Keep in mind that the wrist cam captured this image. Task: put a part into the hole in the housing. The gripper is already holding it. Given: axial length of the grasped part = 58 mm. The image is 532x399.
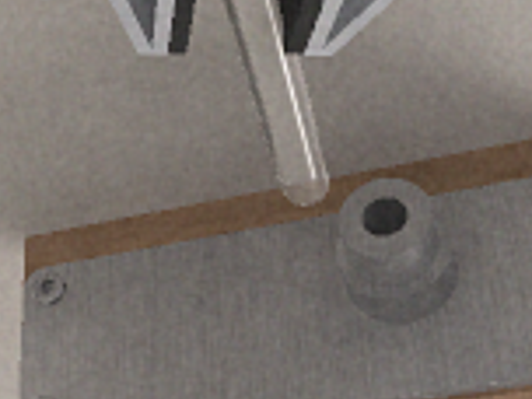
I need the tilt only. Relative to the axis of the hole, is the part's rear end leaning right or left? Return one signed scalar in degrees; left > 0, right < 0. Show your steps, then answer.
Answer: Tip at (305,187)
30 mm back along its center line: (268,51)
If it were straight, that would be at (257,57)
The difference has a component of 12.0 px right
At about 8.11 px/mm, that's 12.0 / 8.11 = 1.5 mm
Its rear end leans asin(1.5 / 30) = 3° that way, so its tip points left
So: -3
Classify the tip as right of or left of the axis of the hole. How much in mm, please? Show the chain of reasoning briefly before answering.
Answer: Tip at (305,187), hole at (384,216)
Gap along the axis ≈ 11.8 mm
Pushed straight in, it lands at (321,229)
Its miss has a component of 64.2 px left
Scale that way ≈ 6.75 px/mm
Offset = 64.2 / 6.75 = 9.5 mm
So: left, 9.5 mm
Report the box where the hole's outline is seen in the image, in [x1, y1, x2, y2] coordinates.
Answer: [361, 197, 408, 236]
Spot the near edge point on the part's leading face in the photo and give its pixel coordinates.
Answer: (311,205)
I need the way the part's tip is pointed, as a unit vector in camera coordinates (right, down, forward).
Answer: [0.30, 0.51, 0.81]
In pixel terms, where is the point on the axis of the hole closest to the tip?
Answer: (372,173)
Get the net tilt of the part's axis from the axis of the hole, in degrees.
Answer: 3°
